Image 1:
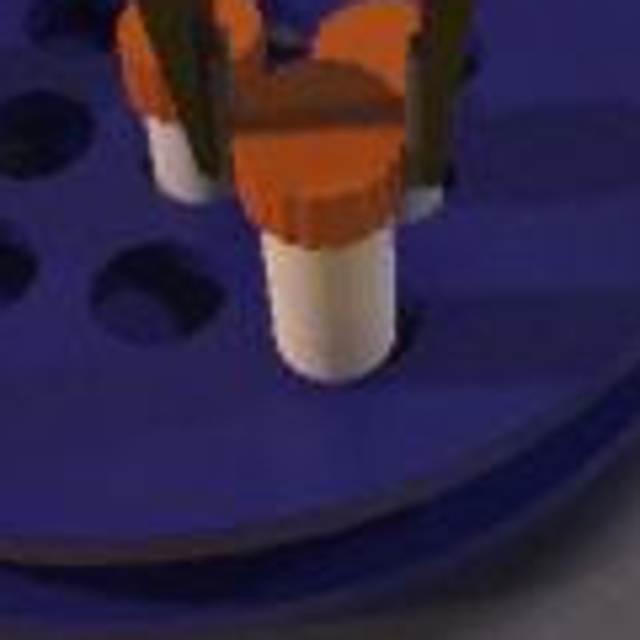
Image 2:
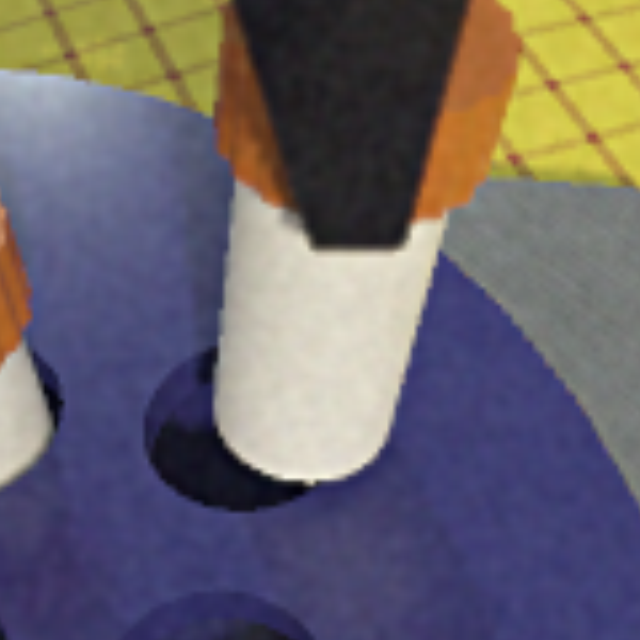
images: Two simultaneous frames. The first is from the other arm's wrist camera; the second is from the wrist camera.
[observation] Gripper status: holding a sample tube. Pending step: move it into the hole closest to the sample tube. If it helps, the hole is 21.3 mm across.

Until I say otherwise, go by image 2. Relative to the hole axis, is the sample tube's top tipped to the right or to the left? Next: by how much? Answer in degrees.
9° right
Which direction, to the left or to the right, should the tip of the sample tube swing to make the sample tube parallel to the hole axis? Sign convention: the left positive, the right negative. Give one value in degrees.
-9
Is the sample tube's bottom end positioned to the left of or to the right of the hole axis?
right
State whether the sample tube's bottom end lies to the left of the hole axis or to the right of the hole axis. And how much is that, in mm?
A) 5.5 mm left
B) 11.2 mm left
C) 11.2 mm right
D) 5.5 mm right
D
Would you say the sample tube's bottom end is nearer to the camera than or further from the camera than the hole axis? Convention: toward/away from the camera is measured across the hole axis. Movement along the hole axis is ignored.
nearer
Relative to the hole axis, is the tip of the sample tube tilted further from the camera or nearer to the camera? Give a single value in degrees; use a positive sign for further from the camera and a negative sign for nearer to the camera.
0
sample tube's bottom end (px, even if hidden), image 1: (335, 332)
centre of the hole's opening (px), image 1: (351, 317)
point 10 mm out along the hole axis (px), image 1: (348, 272)
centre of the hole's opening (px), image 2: (247, 422)
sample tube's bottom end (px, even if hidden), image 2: (301, 414)
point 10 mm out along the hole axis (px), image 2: (238, 362)
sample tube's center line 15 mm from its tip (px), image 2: (319, 316)
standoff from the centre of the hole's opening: 3.2 mm
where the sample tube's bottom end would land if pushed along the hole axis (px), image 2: (303, 432)
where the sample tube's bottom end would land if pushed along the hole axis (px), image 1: (336, 346)
